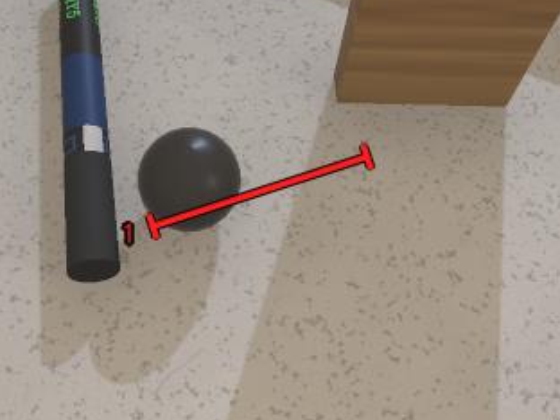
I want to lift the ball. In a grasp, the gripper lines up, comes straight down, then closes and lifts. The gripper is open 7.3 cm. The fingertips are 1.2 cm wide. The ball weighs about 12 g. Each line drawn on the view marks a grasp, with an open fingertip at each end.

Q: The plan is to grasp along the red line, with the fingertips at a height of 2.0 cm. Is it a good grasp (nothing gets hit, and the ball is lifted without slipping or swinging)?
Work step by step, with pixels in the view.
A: Open fingertips: (152, 226) and (367, 156)
Way in: clear.
The fingers overlap it by 1.2 cm from their tips.
They only catch its edge, so the first finger pushes it aside.
Answer: No
